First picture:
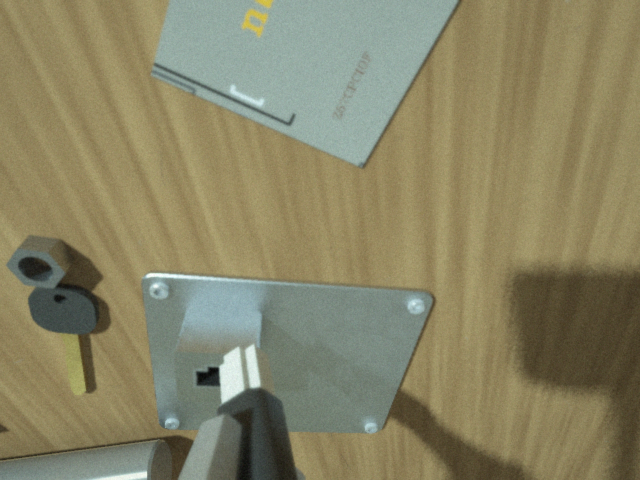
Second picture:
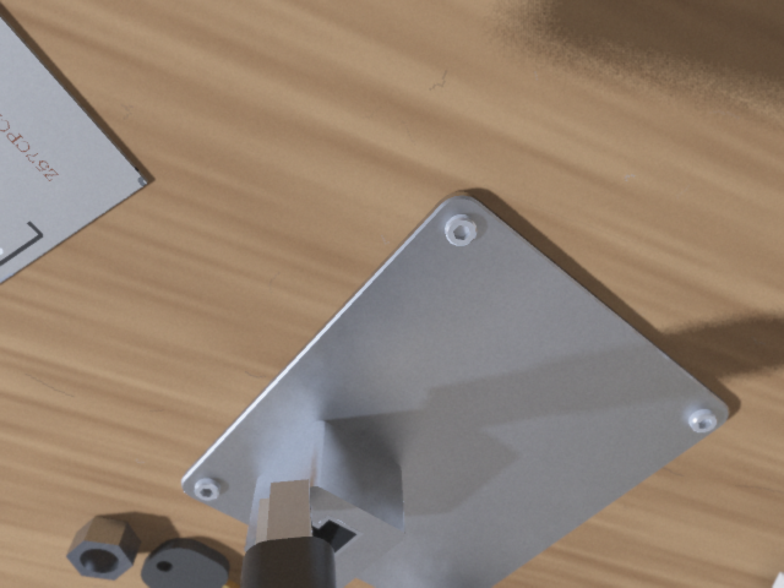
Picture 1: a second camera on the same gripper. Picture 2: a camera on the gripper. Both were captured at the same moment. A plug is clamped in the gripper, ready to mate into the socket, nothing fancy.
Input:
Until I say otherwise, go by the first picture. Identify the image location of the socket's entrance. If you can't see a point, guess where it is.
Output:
(216, 379)
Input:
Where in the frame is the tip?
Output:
(244, 360)
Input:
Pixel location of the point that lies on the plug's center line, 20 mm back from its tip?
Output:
(252, 425)
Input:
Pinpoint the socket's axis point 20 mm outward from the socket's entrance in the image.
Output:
(206, 444)
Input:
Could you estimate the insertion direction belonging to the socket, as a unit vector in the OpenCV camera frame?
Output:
[-0.07, -0.57, 0.82]
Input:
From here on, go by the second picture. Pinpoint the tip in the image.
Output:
(292, 506)
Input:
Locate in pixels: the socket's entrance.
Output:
(324, 542)
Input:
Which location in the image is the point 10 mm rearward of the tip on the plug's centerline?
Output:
(291, 547)
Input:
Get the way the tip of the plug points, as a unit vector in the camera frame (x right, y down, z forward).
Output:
[-0.12, -0.38, 0.92]
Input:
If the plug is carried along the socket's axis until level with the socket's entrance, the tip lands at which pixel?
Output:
(293, 492)
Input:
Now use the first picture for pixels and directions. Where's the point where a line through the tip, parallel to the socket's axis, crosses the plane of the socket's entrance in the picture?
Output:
(245, 351)
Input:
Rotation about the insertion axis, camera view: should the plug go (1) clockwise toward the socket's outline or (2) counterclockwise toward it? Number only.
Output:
1
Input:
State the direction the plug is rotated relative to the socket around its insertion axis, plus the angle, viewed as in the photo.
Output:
counterclockwise, 40°
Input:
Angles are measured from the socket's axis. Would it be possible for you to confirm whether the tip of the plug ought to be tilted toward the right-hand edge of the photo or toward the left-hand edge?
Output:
It ought to be tilted toward the right-hand edge.
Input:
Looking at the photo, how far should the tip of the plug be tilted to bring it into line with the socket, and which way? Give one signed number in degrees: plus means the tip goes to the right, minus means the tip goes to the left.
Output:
10°
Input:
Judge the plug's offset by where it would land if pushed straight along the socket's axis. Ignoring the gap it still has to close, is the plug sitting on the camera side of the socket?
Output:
Yes
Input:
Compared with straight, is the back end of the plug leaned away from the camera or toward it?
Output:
Toward the camera
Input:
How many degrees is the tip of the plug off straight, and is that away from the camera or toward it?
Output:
3°, away from the camera
